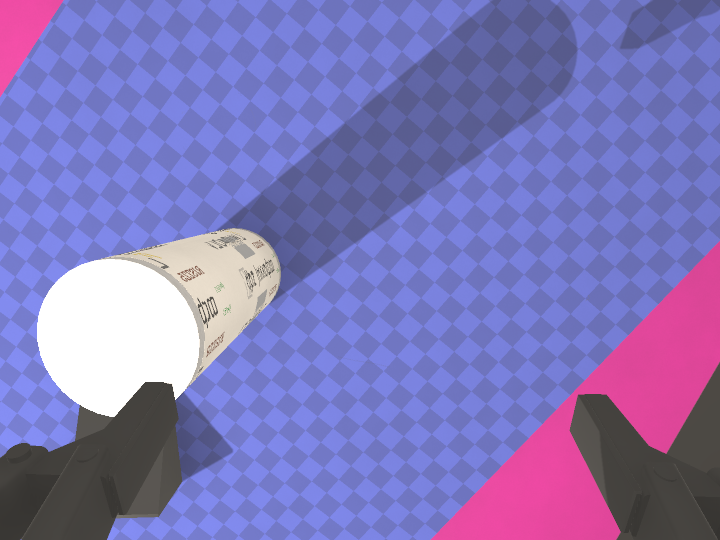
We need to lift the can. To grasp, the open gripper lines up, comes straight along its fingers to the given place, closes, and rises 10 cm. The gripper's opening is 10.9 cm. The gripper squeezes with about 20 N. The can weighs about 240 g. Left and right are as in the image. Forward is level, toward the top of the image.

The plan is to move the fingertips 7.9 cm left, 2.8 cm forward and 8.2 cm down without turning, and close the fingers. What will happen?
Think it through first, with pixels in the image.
Open fingertips: (72, 258) and (318, 263)
Their height above the table: 7.4 cm
Way in: clear.
The fingers overlap it by 6.4 cm from their tips.
Width at the pads: 5.5 cm
Once gripped, the pads press on it about 10° from head-on.
Weight: about 240 g
Center of mass: (195, 296)
The pads can hold that.
Answer: It's held firmly, and lifts cleanly.

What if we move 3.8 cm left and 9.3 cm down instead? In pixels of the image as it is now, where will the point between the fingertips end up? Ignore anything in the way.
(291, 318)

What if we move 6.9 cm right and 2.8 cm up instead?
(693, 468)

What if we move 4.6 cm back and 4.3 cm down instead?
(372, 472)

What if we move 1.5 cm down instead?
(372, 384)

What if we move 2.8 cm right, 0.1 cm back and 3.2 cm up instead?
(507, 479)

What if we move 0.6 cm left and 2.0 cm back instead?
(350, 471)

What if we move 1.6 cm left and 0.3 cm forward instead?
(313, 395)
